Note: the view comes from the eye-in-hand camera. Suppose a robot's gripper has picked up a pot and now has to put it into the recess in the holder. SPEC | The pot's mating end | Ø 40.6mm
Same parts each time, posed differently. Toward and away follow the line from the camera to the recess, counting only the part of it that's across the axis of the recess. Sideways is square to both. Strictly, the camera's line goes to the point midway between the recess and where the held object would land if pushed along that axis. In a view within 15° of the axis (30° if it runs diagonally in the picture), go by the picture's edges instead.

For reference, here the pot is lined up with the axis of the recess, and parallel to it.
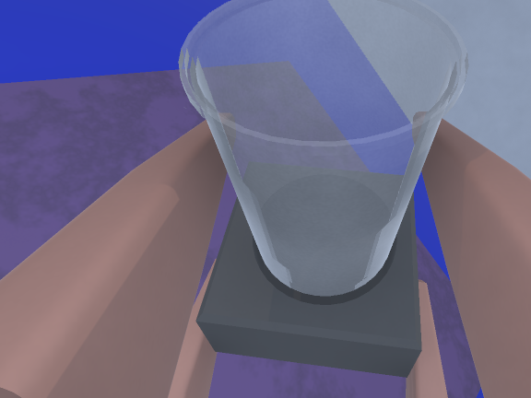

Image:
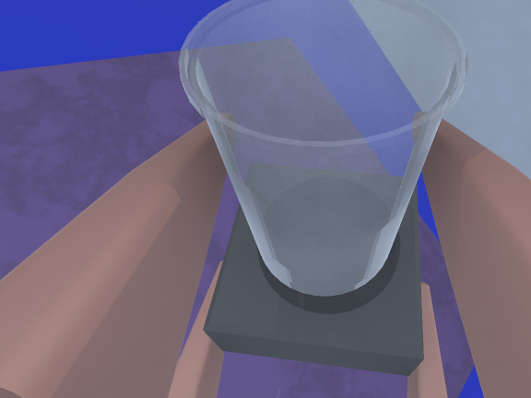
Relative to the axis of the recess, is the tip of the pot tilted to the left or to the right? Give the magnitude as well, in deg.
0°
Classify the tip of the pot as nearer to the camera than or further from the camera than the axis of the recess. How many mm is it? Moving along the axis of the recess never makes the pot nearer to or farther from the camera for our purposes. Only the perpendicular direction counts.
1 mm further
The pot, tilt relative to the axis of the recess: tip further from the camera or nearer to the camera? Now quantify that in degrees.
5° nearer
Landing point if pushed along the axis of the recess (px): (324, 233)
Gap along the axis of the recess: 3 mm

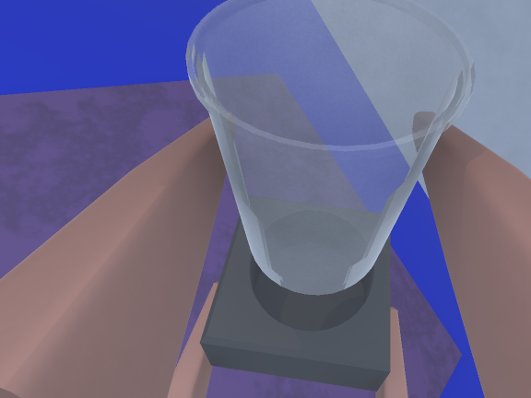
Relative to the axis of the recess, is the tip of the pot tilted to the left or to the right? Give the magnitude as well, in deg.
0°
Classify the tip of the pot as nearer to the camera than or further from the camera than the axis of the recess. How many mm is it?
1 mm nearer
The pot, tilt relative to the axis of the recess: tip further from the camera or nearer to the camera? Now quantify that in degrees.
0°
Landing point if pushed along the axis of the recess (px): (312, 266)
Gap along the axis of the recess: 27 mm

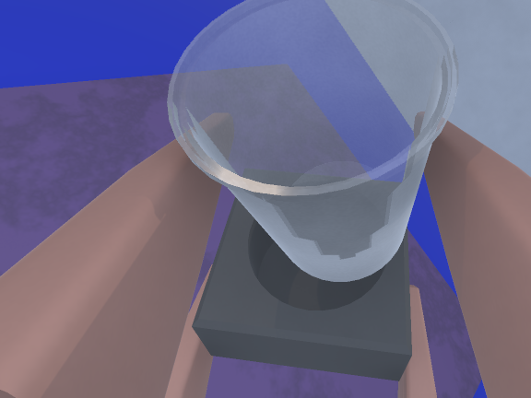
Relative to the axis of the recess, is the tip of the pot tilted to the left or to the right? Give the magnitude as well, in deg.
7° right
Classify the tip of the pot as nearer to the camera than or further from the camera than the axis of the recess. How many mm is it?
6 mm further
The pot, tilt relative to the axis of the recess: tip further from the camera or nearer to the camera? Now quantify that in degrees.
9° further
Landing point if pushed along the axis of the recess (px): (340, 222)
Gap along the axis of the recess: 4 mm

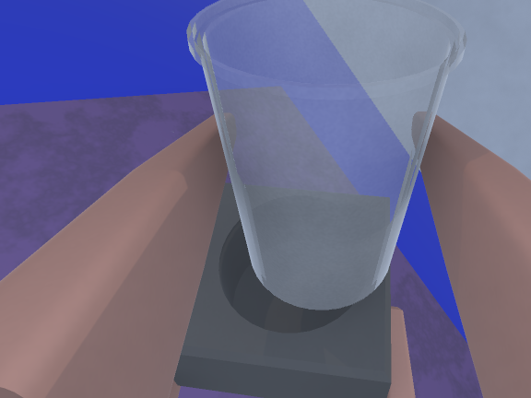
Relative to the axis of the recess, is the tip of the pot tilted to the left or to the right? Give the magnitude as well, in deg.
2° left
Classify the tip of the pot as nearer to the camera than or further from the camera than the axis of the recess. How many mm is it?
0 mm
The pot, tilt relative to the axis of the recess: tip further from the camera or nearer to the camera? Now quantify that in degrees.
6° nearer
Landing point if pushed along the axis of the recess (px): (321, 251)
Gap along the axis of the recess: 4 mm

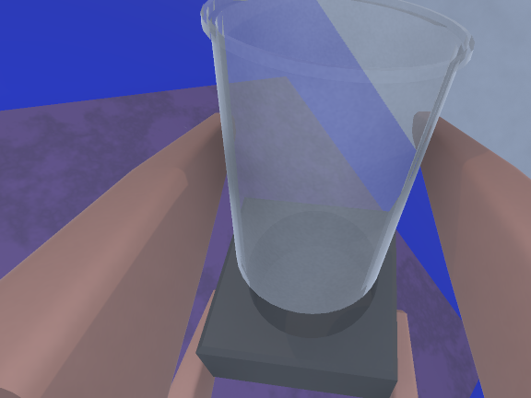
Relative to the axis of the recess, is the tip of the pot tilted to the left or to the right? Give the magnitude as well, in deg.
7° left
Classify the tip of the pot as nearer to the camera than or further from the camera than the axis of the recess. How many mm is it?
6 mm nearer
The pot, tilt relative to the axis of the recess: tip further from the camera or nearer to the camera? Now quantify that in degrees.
13° nearer
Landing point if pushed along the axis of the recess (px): (311, 283)
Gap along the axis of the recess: 24 mm

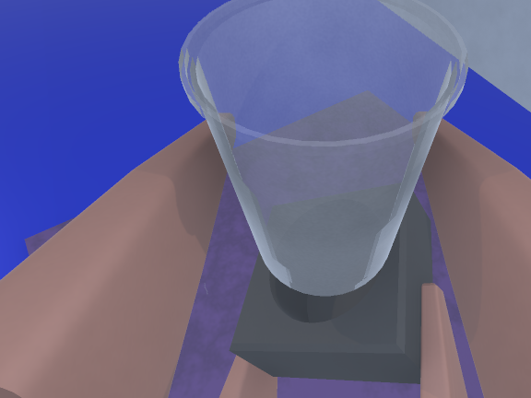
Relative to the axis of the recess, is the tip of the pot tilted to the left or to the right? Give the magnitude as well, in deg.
19° left
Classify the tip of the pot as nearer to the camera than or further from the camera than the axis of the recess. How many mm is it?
6 mm nearer
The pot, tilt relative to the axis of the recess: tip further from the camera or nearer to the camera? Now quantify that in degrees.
21° further
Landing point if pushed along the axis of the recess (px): (346, 253)
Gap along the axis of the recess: 15 mm
